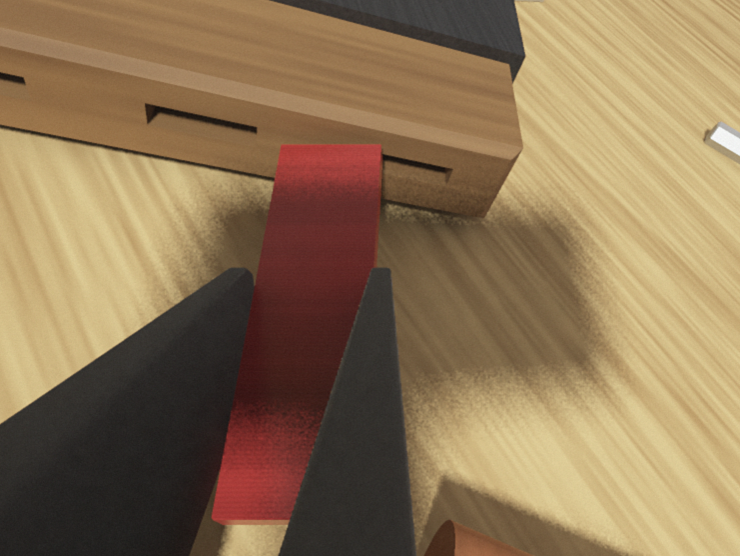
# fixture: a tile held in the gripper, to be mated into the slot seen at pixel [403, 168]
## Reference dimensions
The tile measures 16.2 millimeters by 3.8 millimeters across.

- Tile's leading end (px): (332, 151)
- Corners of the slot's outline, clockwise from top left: (358, 148), (453, 169), (445, 186), (353, 167)
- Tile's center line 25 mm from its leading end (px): (317, 281)
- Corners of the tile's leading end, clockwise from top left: (281, 143), (381, 143), (382, 159), (286, 159)
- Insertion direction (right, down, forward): [-0.02, -0.80, 0.60]
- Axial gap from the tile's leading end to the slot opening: 1.4 mm
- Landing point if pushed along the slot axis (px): (333, 145)
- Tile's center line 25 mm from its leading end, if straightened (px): (317, 273)

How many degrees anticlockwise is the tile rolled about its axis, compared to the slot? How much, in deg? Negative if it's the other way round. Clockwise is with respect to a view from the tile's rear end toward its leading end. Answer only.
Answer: 17

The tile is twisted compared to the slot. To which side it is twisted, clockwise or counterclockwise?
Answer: Counterclockwise

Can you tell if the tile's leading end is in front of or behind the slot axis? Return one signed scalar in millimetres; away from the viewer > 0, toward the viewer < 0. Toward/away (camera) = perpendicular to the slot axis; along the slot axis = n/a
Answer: -3.6

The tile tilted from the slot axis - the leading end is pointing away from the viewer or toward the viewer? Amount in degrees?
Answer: 5° toward

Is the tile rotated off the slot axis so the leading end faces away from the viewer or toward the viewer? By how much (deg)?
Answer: 5° toward

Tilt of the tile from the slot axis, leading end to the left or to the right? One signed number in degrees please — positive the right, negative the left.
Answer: 0

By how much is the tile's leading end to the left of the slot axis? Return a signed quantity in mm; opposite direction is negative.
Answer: 12.1
